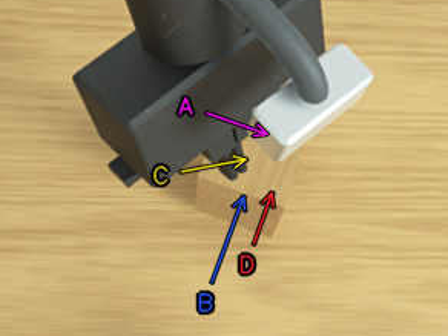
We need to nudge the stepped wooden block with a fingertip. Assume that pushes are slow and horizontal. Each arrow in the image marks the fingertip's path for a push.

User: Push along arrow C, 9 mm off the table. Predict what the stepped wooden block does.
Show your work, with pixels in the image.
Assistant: The push goes from (181, 171) to (245, 159).
In the image, it goes mostly right.
The center of mass is at (249, 176). Projected to the push's height, it's at (246, 185).
The push's line passes above the center of mass.
Pushing right, above the center of mass, turns it clockwise.
Answer: It slides, and turns clockwise by about 35° (seen from above).
